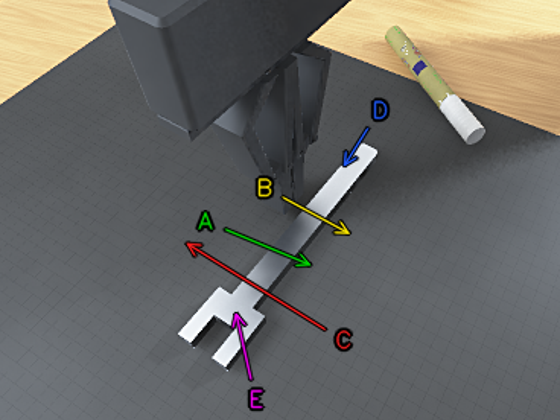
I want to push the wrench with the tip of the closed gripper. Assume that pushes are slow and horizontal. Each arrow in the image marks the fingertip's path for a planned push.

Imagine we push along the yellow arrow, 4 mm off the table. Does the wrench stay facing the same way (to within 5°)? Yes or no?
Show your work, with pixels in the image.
The push goes from (282, 197) to (348, 233).
In the image, it goes mostly right.
The center of mass is at (290, 247).
The push's line passes above the center of mass.
Pushing right, above the center of mass, turns it clockwise.
Answer: No
